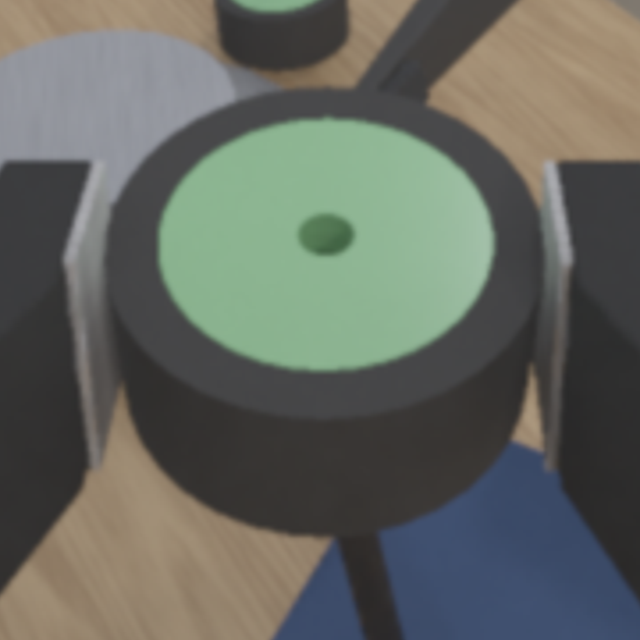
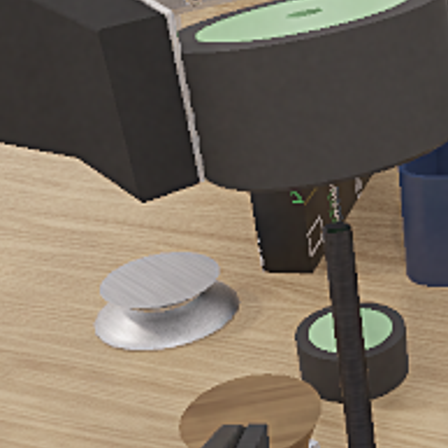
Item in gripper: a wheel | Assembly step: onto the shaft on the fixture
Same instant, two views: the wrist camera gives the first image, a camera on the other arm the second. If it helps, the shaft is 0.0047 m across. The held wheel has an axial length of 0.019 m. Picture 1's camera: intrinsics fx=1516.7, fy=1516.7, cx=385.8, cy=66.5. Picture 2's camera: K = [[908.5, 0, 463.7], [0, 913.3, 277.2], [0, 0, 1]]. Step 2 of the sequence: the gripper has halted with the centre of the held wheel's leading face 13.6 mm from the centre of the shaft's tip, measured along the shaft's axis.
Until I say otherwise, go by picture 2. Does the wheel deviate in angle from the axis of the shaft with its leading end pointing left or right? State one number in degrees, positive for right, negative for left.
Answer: 7
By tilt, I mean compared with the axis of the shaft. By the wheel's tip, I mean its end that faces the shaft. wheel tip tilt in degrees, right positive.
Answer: 7
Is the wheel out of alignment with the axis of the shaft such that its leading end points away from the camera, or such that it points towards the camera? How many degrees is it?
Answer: Away, 5°
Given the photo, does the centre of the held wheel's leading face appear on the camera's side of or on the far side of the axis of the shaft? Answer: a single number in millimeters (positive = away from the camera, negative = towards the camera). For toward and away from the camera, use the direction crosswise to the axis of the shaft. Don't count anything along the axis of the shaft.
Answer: -3
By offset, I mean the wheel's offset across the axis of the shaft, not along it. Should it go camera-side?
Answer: No.
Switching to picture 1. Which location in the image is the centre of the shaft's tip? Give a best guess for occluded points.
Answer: [340, 469]
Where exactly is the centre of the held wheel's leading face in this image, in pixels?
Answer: [327, 361]
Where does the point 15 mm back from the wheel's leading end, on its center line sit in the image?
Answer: [326, 260]
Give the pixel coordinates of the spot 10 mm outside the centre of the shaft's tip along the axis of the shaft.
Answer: [325, 413]
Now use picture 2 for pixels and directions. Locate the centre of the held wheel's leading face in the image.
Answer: [334, 141]
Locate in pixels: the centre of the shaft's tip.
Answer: [336, 225]
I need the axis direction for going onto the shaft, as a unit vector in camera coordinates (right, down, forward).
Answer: [0.06, 0.94, 0.35]
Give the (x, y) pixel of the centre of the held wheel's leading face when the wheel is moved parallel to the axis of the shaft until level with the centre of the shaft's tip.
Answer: [344, 230]
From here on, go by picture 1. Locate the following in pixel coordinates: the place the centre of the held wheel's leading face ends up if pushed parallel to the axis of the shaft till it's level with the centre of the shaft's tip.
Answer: [346, 440]
